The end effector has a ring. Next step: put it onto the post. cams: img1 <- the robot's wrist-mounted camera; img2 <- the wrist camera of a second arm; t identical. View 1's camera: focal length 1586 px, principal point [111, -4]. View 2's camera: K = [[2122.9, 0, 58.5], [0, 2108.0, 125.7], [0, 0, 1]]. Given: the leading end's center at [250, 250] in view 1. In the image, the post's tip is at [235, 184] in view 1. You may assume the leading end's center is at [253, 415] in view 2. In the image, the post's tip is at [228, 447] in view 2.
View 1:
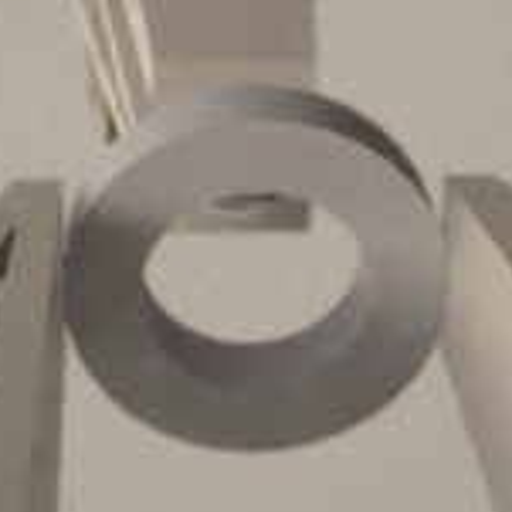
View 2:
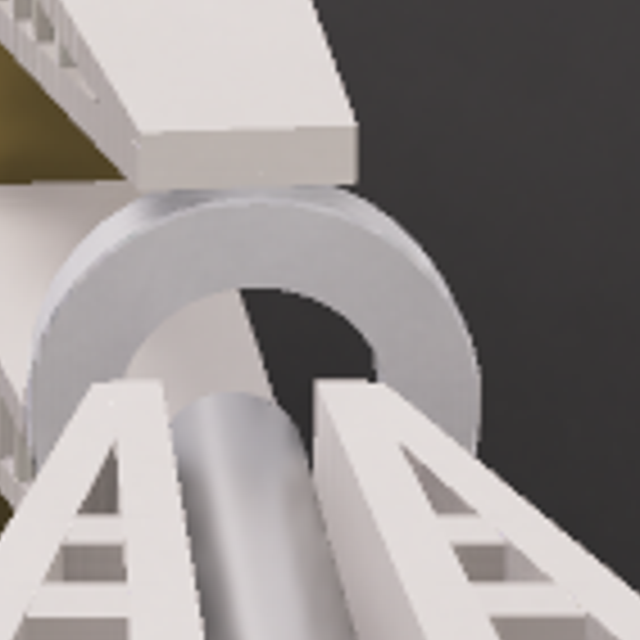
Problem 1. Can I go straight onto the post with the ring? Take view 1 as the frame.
Yes. It's lined up and straight, so slide it straight on.
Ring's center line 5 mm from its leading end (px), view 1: [255, 287]
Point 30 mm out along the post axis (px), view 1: [272, 435]
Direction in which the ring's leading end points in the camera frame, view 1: [0.01, -0.38, 0.93]
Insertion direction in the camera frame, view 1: [0.00, -0.38, 0.93]
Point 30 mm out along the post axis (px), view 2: [195, 275]
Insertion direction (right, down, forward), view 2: [0.00, 0.25, -0.97]
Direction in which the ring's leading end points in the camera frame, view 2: [0.00, 0.26, -0.97]
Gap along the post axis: 6.2 mm
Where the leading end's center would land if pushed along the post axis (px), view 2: [263, 458]
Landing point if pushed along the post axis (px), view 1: [243, 207]

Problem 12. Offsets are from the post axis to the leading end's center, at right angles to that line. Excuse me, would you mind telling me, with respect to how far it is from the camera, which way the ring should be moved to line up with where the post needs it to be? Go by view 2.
Nearer the camera

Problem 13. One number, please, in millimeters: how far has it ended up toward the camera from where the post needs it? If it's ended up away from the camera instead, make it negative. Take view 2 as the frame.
-1.0 mm
